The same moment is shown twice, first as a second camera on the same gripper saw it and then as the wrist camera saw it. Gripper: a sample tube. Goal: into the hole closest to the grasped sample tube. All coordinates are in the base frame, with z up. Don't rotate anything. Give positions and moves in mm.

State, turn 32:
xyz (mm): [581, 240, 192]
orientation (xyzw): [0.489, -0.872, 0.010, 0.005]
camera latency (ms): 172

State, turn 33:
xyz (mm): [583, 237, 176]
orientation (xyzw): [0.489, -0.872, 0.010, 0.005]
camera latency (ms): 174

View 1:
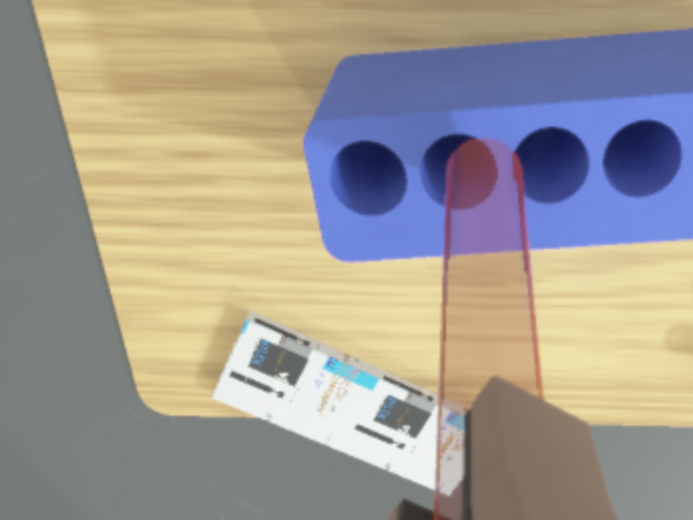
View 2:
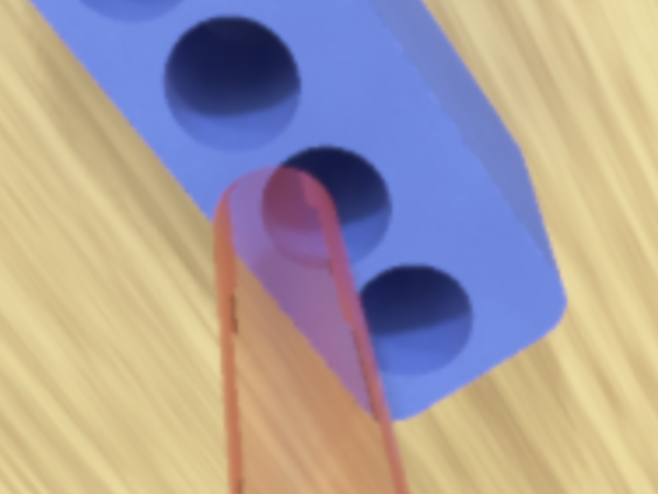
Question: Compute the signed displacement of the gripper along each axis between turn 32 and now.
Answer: [2, -3, -16]
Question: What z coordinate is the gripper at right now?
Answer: 176 mm
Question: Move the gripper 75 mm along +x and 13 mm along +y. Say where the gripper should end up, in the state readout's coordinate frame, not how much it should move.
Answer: [658, 250, 176]
